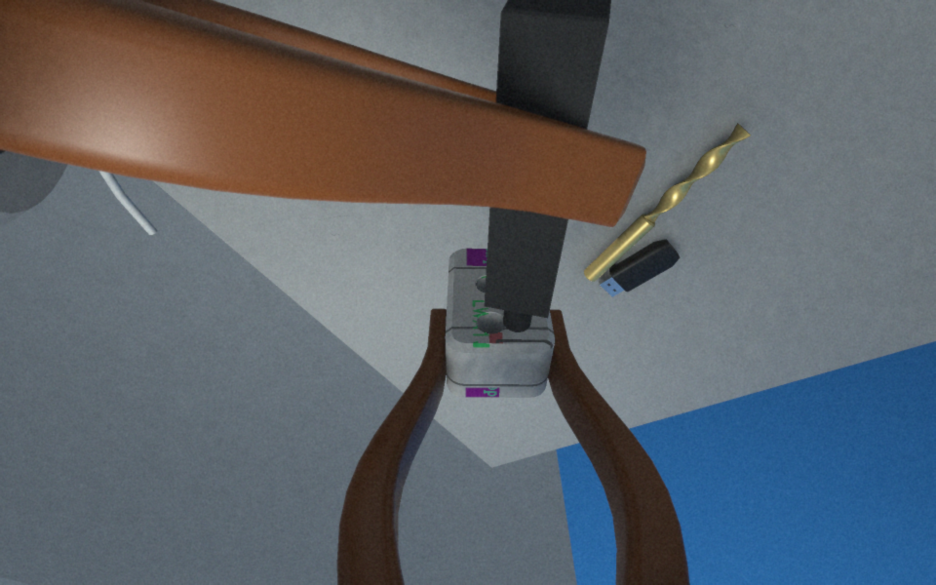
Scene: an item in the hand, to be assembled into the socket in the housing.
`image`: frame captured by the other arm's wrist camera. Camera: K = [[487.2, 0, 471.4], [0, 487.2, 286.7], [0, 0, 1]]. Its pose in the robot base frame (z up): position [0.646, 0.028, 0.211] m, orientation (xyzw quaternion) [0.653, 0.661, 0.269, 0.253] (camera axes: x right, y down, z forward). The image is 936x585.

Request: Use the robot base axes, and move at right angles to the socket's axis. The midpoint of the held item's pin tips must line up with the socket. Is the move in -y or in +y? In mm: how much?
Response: -y, 7.8 mm
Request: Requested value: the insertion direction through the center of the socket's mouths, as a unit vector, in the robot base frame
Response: [1.00, 0.00, 0.03]
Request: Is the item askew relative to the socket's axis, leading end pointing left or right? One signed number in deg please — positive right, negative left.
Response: -1
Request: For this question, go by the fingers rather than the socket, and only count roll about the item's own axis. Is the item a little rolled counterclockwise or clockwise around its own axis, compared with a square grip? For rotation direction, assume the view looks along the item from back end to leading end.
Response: Clockwise
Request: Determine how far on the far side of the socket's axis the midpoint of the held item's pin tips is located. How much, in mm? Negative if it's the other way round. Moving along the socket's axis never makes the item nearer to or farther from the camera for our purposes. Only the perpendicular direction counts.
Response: -7.4
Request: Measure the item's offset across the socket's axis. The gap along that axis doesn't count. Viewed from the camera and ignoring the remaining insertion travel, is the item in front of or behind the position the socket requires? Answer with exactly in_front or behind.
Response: in_front
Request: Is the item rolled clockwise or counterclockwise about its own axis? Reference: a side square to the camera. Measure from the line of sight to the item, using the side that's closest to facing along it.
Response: Clockwise
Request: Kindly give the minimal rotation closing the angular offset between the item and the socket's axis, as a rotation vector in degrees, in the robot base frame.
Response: [0, -5, 0]
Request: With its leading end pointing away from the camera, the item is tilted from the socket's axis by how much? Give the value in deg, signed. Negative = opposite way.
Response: 5
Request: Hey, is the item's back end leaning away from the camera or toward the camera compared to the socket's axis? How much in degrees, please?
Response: Toward, 5°
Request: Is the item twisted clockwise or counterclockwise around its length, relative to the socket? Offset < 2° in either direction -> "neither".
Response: Clockwise
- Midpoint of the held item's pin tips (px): (521, 299)
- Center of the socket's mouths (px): (490, 302)
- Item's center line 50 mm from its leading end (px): (545, 130)
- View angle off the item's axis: 42°
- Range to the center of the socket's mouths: 14.5 cm
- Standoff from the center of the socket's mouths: 9.0 mm
